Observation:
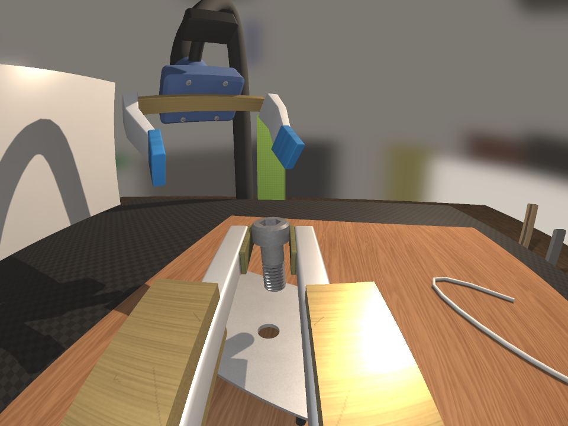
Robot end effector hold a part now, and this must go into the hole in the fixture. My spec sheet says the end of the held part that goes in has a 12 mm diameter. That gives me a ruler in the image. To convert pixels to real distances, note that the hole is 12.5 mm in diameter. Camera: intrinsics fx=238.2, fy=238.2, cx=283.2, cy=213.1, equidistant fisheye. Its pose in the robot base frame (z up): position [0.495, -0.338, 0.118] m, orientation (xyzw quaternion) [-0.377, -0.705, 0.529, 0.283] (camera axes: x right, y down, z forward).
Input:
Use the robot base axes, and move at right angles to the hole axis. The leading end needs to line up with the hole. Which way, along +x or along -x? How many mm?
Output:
10.6 mm +x
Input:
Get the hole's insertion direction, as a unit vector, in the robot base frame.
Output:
[0.00, 0.00, -1.00]
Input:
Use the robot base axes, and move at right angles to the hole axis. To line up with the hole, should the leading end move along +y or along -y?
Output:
+y
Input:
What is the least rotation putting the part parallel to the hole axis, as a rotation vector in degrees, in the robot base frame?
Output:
[-2, -3, 0]
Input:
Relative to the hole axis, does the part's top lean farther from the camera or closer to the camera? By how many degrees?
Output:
1.0° closer
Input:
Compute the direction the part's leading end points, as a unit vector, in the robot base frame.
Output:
[-0.04, 0.03, -1.00]
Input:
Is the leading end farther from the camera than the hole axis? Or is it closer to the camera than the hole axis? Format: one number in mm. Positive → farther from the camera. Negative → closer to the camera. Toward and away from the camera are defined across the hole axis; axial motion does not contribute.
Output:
9.9
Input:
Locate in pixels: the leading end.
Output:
(275, 286)
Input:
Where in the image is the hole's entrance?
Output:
(268, 331)
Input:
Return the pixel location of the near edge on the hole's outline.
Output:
(268, 338)
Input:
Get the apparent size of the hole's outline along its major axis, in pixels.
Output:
22
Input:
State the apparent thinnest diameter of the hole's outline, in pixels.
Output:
15
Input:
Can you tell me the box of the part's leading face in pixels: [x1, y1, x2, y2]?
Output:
[264, 280, 285, 292]
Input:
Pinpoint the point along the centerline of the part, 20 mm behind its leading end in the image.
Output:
(272, 253)
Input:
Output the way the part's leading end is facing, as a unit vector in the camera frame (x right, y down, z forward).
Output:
[0.05, 0.95, 0.30]
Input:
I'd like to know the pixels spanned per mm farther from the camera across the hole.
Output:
1.2
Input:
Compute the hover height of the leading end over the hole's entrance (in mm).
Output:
24.9
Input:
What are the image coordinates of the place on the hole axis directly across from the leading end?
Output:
(266, 296)
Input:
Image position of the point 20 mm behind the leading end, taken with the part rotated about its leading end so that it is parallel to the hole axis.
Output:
(274, 253)
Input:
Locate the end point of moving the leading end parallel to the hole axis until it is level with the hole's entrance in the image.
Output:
(275, 319)
